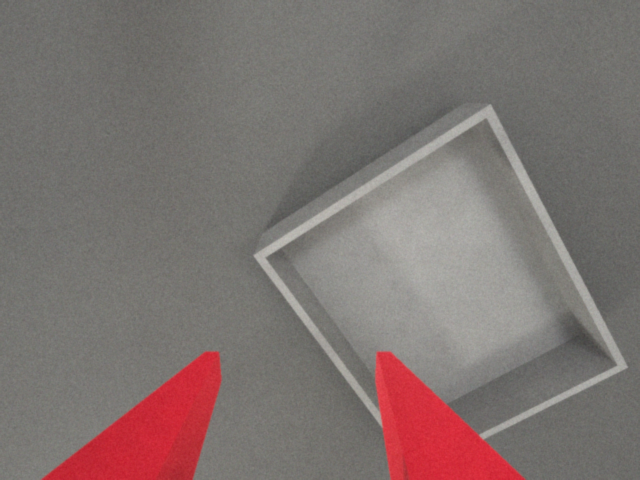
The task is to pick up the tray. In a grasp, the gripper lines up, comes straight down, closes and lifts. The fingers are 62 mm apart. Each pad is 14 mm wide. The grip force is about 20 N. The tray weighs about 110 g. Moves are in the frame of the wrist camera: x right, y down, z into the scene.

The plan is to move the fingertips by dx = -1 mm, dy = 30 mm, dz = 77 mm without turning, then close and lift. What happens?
A finger hits the tray on the way in.

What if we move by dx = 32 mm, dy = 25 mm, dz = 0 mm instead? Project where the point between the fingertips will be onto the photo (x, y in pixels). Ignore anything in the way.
[379, 427]

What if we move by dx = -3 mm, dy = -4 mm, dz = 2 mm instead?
[289, 353]

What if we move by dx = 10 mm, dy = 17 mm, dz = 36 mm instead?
[321, 380]

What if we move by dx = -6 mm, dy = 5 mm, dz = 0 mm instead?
[282, 377]

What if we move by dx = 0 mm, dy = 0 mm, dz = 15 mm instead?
[299, 356]

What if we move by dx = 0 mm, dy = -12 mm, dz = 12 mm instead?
[299, 330]

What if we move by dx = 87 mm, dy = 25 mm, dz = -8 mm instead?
[525, 437]
